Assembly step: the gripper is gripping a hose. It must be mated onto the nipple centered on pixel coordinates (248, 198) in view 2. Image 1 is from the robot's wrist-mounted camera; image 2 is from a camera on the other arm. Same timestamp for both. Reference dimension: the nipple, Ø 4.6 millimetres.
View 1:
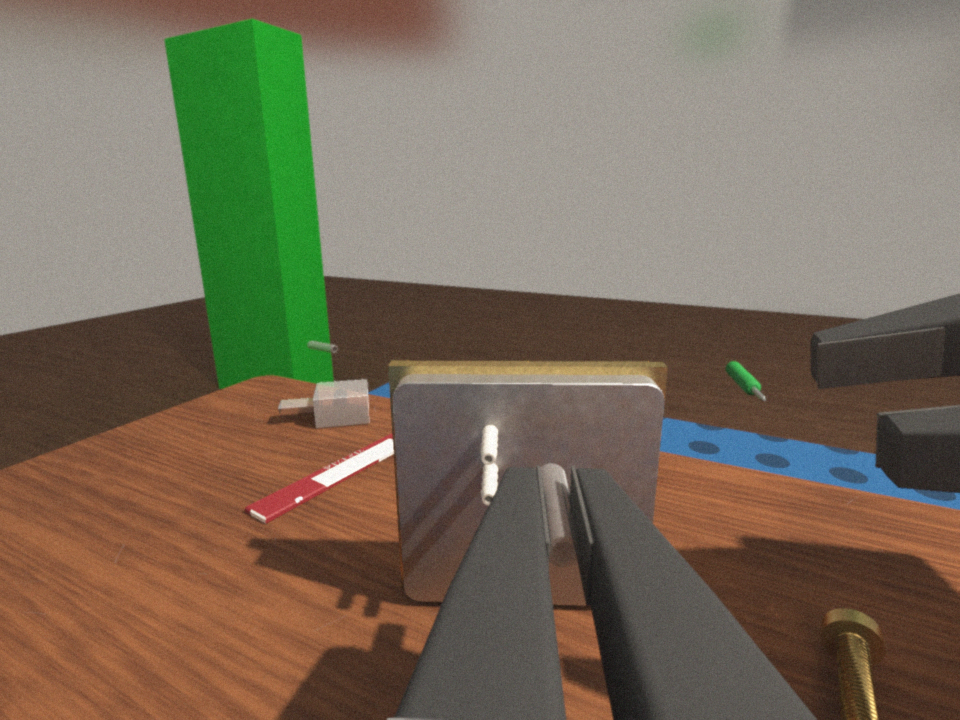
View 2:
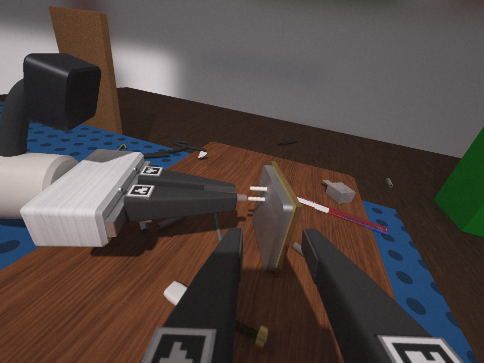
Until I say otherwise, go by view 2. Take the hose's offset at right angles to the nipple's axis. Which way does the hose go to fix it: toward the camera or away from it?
Away from the camera, 19.6 mm.

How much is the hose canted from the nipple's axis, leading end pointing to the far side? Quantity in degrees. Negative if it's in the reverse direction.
0
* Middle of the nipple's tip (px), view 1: x=488, y=499
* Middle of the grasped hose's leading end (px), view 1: x=551, y=475
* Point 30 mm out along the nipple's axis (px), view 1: x=484, y=574
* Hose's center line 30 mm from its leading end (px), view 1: x=563, y=550
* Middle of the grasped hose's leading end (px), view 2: x=246, y=198
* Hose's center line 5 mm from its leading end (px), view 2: x=240, y=198
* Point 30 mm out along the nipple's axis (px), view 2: x=218, y=197
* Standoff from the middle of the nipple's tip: 0.0058 m
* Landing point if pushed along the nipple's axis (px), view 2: x=252, y=198
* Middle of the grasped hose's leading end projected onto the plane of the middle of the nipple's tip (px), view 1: x=549, y=464
